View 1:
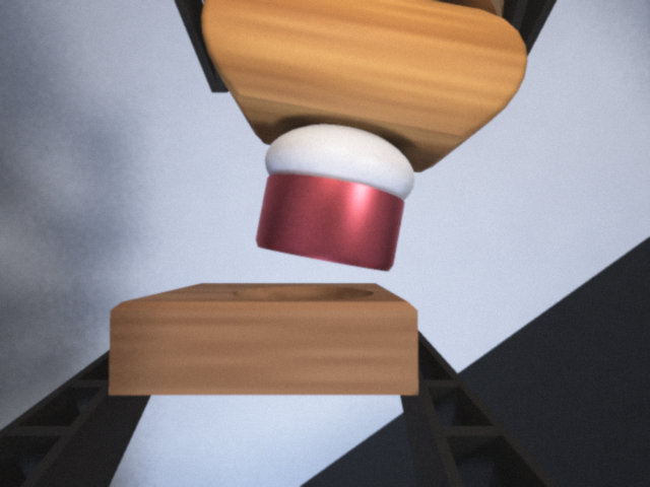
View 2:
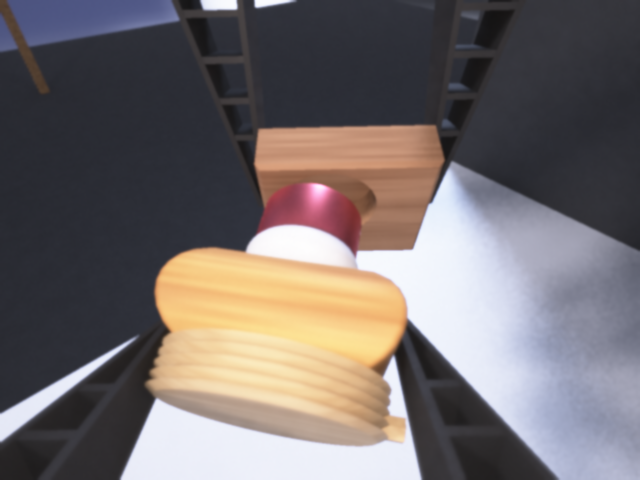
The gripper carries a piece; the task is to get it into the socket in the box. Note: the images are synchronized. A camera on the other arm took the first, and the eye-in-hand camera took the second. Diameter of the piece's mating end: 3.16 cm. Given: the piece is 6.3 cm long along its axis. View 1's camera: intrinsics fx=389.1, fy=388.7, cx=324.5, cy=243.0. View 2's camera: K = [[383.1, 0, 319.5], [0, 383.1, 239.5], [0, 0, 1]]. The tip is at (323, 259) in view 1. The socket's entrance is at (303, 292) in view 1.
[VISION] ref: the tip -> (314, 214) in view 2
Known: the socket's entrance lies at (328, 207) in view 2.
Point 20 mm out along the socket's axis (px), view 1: (303, 210)
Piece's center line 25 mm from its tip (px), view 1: (343, 152)
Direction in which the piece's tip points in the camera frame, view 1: [-0.18, 0.98, -0.02]
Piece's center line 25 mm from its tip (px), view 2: (298, 281)
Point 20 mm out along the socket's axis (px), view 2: (329, 255)
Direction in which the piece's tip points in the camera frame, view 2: [0.18, -0.82, 0.54]
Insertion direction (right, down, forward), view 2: [-0.01, -0.84, 0.55]
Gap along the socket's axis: 8.2 mm
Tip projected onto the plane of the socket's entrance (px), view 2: (314, 195)
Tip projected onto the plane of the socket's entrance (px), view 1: (323, 295)
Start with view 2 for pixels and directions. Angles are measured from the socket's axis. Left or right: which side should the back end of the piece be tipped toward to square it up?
Right
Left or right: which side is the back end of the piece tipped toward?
Left
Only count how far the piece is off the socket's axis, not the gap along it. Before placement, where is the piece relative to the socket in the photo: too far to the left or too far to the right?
It's too far to the left.
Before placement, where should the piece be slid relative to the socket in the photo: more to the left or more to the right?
It should be slid more to the right.
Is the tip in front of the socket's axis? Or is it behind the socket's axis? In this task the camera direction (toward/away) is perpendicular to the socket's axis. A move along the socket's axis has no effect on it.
In front
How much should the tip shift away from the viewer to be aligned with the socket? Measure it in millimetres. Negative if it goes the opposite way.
6.5
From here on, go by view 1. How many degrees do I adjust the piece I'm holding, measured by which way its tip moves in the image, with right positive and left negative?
11°
